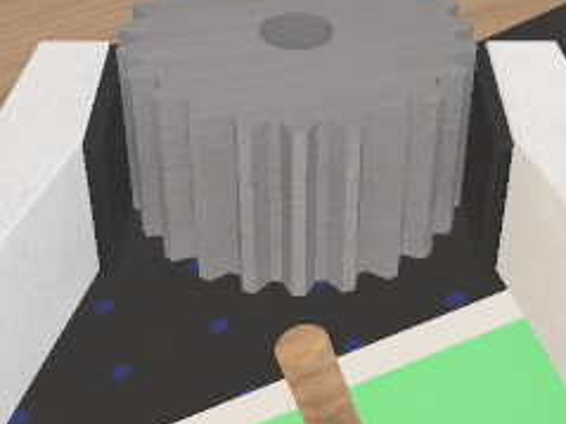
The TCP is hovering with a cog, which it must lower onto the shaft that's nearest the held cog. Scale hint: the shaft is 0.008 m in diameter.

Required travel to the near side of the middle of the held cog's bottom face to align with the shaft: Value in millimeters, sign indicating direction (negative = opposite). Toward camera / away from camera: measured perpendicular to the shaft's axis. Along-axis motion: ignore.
-7.5

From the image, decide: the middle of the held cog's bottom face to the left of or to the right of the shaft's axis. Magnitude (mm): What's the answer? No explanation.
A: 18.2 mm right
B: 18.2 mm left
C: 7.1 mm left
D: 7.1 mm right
D

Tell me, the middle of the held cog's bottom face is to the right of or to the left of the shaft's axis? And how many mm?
Right, 7.1 mm

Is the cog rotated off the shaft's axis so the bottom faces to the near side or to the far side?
Far side

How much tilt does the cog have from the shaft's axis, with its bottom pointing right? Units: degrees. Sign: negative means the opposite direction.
-16

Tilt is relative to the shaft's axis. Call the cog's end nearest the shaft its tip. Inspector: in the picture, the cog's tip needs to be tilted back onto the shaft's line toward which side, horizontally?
Right

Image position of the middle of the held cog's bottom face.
x=296, y=182

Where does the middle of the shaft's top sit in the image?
x=299, y=340

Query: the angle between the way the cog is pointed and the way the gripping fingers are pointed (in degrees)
90°

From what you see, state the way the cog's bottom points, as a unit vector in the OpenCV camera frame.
[0.00, 0.82, 0.58]

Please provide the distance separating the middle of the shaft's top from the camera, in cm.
15.8 cm

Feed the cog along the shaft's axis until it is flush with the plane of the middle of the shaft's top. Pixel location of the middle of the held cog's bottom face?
x=360, y=356

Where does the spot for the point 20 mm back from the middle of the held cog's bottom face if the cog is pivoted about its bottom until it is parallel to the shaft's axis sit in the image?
x=246, y=45

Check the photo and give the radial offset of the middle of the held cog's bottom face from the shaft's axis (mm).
10.3 mm
